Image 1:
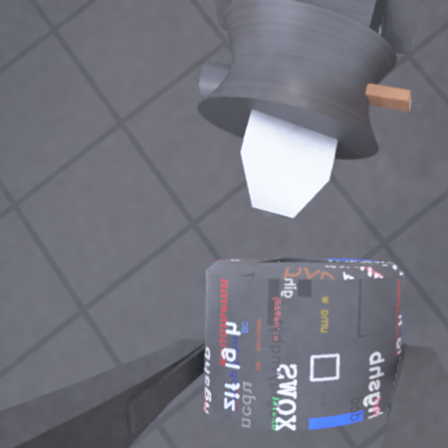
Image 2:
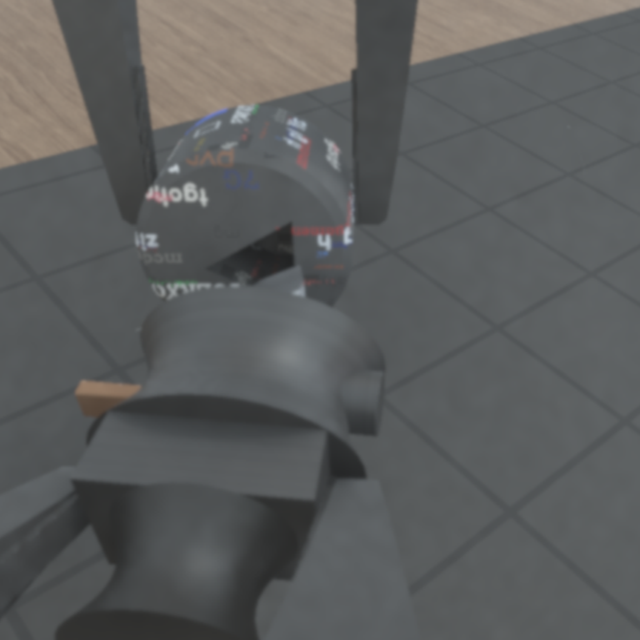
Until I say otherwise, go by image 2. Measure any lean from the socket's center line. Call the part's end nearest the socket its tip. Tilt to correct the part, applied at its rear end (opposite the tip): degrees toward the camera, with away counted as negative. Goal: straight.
13°

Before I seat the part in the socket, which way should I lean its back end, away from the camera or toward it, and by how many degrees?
Toward the camera, by 13 degrees.

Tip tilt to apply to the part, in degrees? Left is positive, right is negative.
+5°

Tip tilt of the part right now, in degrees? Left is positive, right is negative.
-5°

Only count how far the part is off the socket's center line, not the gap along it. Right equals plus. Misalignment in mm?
5.4 mm

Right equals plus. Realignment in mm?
-5.4 mm

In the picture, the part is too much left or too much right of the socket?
Too much right

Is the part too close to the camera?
Yes.

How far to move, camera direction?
4.2 mm away from the camera.

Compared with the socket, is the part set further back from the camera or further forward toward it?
Further forward
